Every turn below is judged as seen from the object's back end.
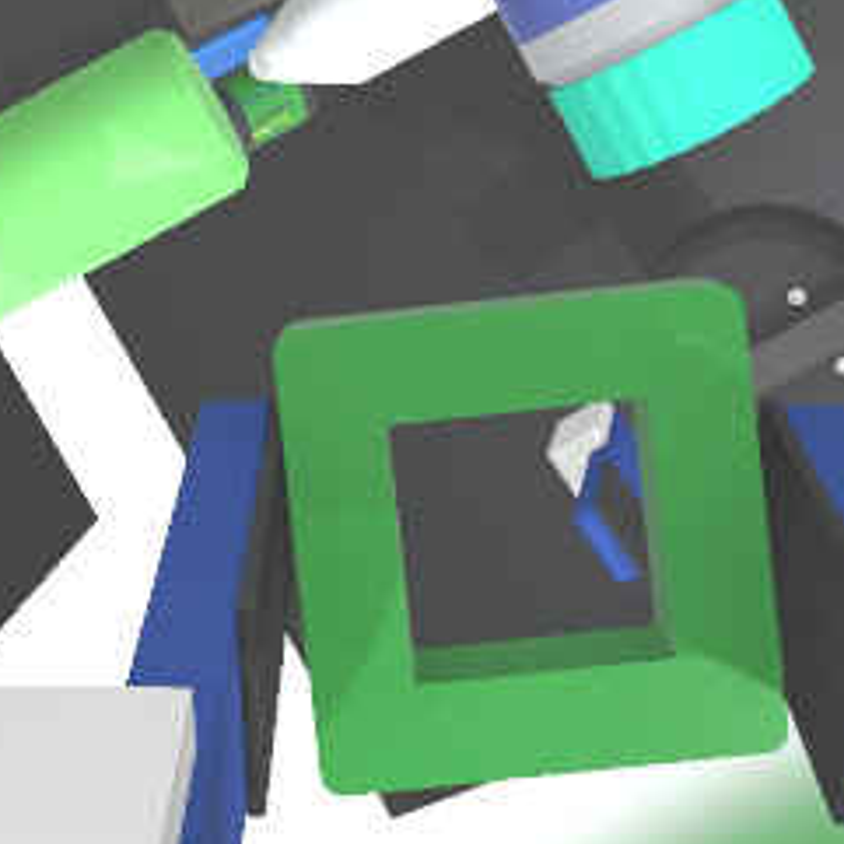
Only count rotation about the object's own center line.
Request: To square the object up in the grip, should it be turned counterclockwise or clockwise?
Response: clockwise
